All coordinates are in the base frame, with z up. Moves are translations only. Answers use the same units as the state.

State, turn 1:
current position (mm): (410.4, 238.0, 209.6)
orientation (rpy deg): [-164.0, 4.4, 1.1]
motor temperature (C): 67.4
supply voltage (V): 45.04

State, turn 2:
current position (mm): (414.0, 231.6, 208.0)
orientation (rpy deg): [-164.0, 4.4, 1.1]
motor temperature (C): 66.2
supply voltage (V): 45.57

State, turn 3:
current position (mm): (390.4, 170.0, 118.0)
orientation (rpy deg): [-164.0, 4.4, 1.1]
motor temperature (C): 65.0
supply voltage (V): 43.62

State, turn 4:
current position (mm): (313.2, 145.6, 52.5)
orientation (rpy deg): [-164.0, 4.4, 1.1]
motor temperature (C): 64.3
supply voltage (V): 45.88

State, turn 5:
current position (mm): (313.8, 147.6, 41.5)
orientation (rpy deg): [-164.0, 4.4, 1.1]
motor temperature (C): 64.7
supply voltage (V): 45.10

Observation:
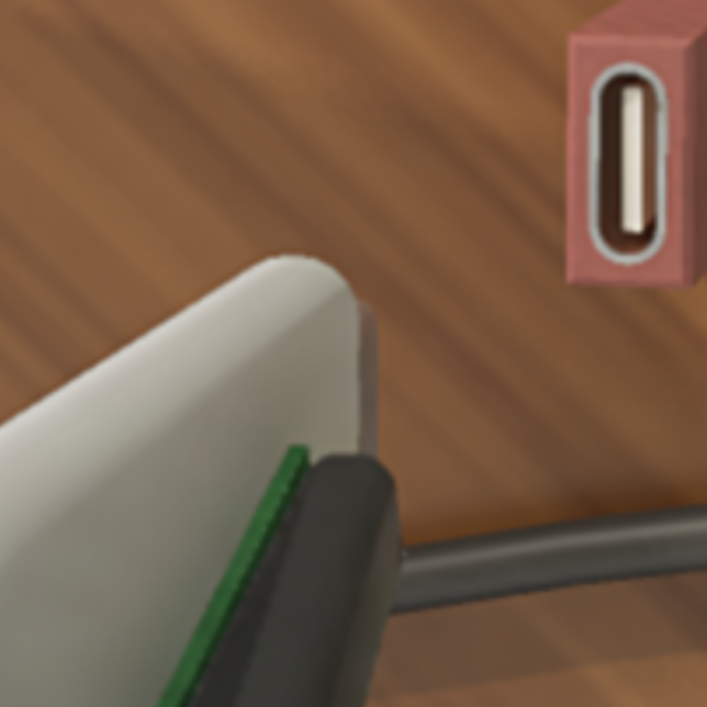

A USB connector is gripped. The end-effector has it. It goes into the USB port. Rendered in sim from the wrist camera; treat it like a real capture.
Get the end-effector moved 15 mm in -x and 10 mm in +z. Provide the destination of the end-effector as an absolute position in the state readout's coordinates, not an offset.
(298.8, 147.6, 51.5)
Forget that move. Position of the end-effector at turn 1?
(410.4, 238.0, 209.6)
